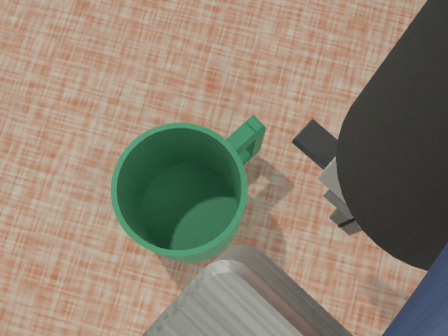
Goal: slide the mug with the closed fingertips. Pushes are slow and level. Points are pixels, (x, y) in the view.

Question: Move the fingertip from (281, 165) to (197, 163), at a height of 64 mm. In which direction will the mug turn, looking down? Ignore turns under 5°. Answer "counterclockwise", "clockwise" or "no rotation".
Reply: counterclockwise
